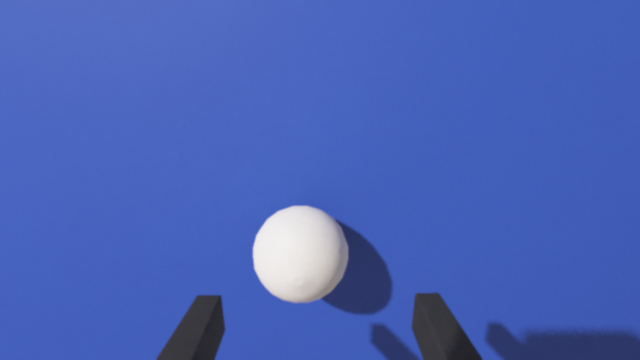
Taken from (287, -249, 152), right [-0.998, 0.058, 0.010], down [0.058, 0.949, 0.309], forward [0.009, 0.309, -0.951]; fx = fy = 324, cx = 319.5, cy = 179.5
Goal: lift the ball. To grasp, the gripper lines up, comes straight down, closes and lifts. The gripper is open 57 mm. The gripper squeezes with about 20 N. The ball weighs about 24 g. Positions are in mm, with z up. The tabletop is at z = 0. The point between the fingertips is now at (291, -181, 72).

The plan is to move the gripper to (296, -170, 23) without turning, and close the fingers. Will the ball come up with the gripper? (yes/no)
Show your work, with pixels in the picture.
Open fingertips: (245, 258) and (371, 257)
Their height above the table: 23 mm
Way in: clear.
The fingers overlap it by 20 mm from their tips.
Width at the pads: 41 mm
Once gripped, the pads press on it about 10° from head-on.
Weight: about 24 g
Center of mass: (301, 252), 2 mm horizontally from the middle of where it's gripped
The pads can hold that.
Answer: yes

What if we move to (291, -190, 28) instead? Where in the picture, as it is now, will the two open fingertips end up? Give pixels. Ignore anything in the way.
(248, 223) and (384, 221)

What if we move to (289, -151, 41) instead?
(258, 321) and (394, 319)

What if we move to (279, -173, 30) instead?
(280, 260) and (413, 259)
